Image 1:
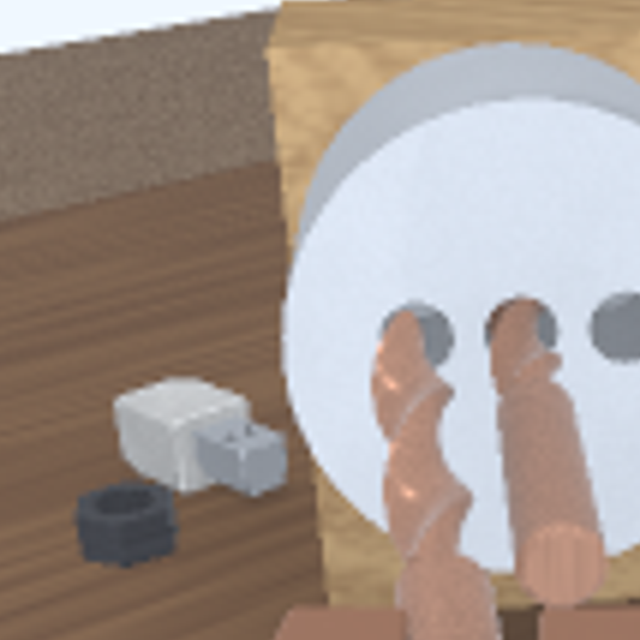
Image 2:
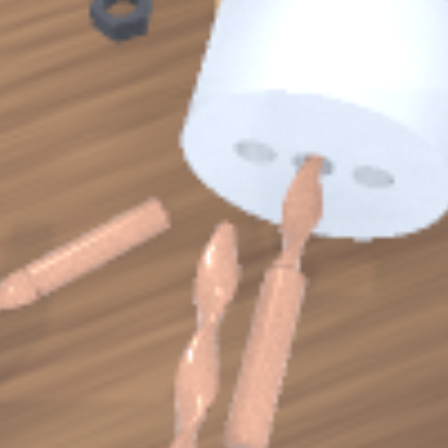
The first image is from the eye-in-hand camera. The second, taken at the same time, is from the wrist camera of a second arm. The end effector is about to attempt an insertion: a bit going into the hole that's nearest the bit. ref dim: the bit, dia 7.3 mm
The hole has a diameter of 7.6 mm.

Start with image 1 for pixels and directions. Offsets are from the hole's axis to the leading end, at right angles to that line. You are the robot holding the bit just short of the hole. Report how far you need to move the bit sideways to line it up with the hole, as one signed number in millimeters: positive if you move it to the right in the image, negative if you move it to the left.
+1.0 mm

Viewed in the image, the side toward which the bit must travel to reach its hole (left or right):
Right

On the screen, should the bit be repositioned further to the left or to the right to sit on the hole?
It should be repositioned further to the right.

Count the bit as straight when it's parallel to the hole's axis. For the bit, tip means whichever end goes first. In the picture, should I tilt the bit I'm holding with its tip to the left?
No

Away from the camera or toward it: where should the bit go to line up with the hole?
Away from it

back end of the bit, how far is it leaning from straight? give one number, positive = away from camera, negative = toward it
+7°

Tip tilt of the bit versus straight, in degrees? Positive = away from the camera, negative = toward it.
-7°
